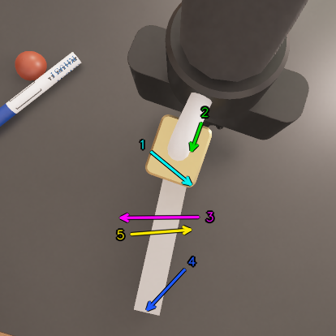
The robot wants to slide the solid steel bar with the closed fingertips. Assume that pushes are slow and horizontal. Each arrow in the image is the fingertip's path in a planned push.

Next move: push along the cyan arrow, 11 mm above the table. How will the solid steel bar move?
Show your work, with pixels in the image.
The push goes from (151, 152) to (190, 184).
In the image, it goes mostly right.
The center of mass is at (167, 219).
The push's line passes above the center of mass.
Pushing right, above the center of mass, turns it clockwise.
Answer: It slides, and turns clockwise by about 25° (seen from above).
